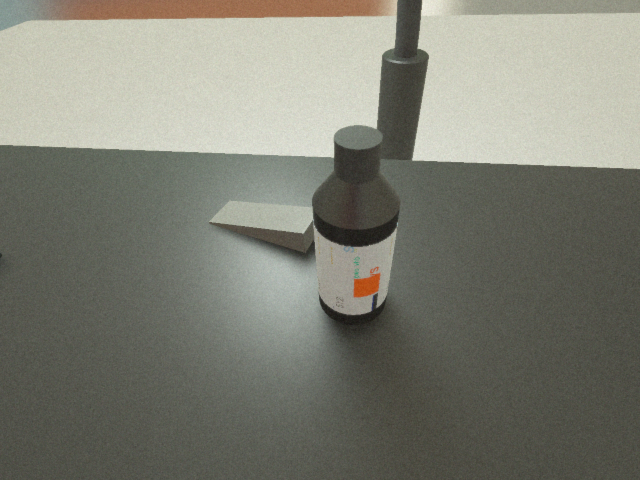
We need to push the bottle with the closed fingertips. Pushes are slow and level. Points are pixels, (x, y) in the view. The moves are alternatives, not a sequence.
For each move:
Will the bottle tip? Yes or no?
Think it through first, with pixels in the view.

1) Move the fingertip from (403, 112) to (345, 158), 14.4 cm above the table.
Center of mass: (354, 245)
The push is 14.4 cm up, and the edge of the base is 2.9 cm past the center of mass.
Tipping takes table friction over about 0.2, and most tables have more.
Answer: Yes

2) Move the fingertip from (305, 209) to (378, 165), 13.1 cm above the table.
Center of mass: (354, 245)
The push is 13.1 cm up, and the edge of the base is 2.9 cm past the center of mass.
Tipping takes table friction over about 0.2, and most tables have more.
Answer: Yes
